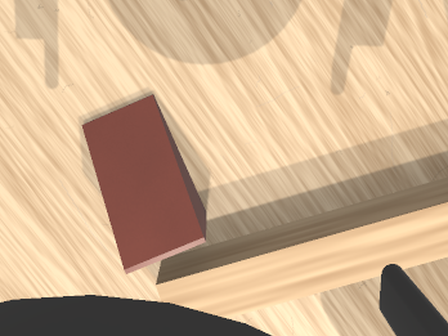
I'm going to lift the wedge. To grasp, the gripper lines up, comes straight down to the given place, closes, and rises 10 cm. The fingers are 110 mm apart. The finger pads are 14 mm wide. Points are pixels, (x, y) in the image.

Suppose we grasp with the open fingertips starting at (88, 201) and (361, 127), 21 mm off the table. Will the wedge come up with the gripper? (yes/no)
no
